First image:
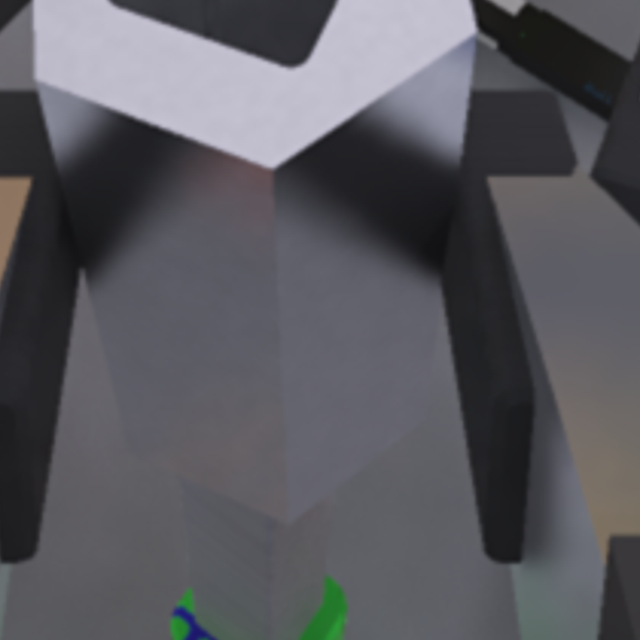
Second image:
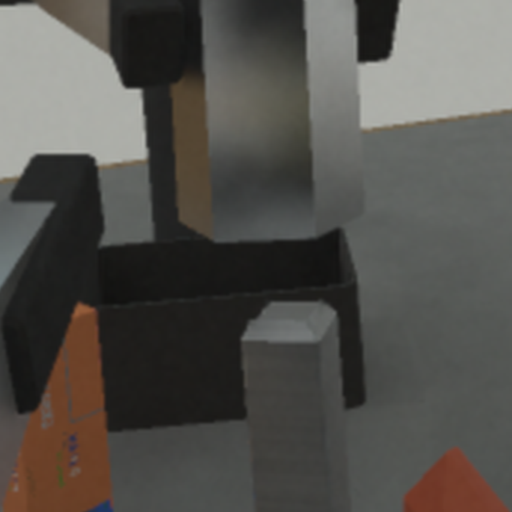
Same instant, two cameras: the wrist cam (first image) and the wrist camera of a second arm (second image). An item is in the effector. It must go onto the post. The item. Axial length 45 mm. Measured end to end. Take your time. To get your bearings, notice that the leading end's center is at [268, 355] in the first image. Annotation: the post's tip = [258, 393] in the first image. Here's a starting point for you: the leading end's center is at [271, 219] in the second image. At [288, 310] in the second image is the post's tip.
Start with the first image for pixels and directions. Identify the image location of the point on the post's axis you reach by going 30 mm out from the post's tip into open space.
[257, 195]
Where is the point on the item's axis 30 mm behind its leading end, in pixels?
[254, 123]
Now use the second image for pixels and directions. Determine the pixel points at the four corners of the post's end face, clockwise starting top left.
[267, 298], [328, 299], [312, 323], [247, 322]
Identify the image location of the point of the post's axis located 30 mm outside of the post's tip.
[269, 60]
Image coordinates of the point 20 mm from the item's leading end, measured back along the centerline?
[263, 53]
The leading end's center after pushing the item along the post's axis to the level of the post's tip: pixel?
[278, 307]
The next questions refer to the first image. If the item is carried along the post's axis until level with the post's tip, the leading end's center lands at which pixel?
[268, 415]
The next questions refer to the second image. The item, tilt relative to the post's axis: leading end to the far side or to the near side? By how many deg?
0°
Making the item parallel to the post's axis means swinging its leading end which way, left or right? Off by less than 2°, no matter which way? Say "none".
none
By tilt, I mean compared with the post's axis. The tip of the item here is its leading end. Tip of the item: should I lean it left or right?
Right.
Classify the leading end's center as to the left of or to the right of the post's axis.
left
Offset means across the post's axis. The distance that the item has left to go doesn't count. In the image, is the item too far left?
Yes
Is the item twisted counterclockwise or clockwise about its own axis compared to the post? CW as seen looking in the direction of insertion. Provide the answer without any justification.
counterclockwise
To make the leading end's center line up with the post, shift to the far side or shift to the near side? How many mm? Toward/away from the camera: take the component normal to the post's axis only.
near side, 1.3 mm
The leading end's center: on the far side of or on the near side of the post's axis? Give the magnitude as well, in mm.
far side, 1.3 mm
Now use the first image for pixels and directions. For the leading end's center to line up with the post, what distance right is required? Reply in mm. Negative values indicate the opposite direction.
-0.7
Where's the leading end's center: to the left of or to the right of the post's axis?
right
